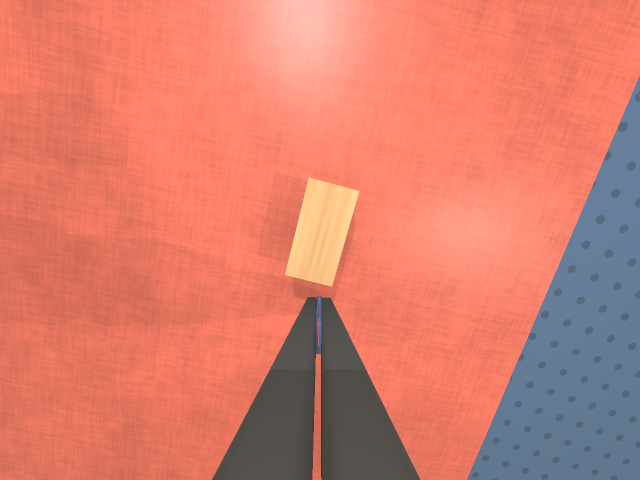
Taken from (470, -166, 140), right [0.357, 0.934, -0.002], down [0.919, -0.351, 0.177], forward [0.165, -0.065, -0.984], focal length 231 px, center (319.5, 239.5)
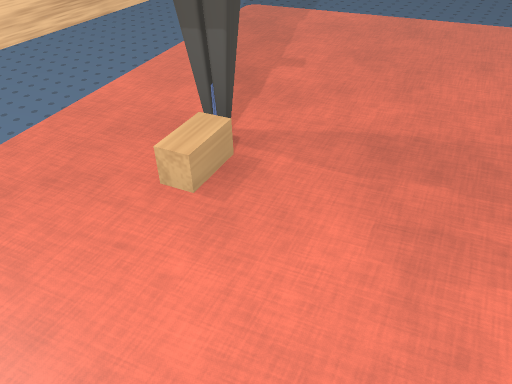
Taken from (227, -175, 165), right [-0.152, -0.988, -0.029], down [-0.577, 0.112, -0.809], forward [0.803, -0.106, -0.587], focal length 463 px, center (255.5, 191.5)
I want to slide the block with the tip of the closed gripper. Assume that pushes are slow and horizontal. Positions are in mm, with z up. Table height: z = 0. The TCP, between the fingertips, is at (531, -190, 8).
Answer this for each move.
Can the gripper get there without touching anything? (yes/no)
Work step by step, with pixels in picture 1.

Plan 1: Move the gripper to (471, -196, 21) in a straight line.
Path of the gripper's tip: (319, 308) to (266, 221)
Height above the table: 8 mm to 21 mm
After 16 mm, a finger hits the block at (319, 282).
Answer: no
